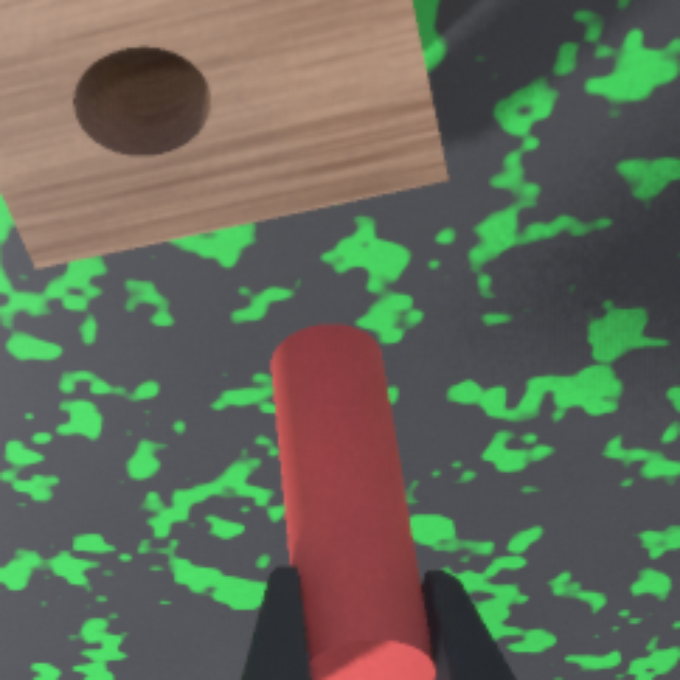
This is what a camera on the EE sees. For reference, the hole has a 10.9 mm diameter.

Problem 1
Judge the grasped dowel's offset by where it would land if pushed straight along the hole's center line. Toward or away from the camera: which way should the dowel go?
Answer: Toward the camera
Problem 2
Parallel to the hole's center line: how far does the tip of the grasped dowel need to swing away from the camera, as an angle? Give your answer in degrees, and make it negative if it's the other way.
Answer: 0
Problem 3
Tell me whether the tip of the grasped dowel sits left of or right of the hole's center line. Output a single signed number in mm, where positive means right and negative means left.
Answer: 13.7
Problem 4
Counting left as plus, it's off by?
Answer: -13.7 mm
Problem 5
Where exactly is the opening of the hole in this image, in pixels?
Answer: (142, 103)
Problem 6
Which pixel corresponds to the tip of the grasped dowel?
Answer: (326, 362)
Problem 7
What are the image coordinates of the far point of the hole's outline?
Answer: (149, 156)
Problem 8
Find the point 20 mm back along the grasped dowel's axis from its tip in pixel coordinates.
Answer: (350, 542)
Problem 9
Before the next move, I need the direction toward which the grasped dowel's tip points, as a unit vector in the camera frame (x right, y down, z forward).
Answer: [0.01, -0.67, 0.74]
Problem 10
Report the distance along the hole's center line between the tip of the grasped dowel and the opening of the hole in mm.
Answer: 1.0 mm
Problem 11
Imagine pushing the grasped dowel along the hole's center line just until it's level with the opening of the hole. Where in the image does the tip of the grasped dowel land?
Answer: (325, 354)
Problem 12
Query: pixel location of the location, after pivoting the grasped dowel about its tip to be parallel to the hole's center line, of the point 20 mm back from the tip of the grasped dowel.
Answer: (350, 542)
